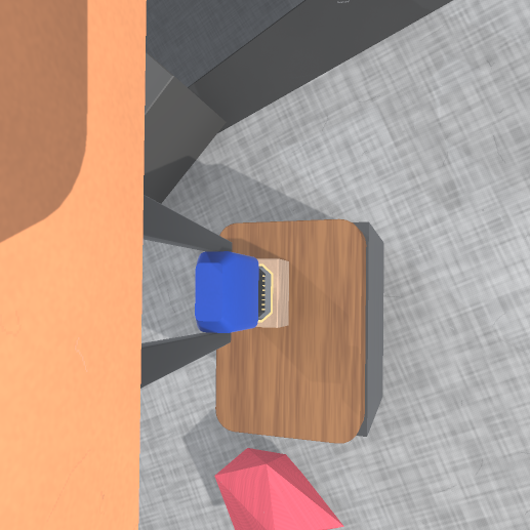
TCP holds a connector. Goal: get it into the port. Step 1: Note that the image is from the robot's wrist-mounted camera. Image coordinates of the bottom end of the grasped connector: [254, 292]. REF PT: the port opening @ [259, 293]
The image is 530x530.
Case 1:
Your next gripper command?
It's lined up and straight, so slide it straight in.
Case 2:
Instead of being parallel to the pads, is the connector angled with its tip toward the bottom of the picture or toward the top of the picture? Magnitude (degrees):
0.0 degrees
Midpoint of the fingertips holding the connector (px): [227, 292]
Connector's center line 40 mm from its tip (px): [214, 292]
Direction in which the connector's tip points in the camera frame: [0.35, 0.02, 0.94]
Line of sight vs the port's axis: 17.2 degrees
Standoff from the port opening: 6.4 mm
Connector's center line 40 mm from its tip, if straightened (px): [214, 291]
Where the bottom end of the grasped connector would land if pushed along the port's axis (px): [259, 292]
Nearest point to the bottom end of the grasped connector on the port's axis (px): [254, 292]
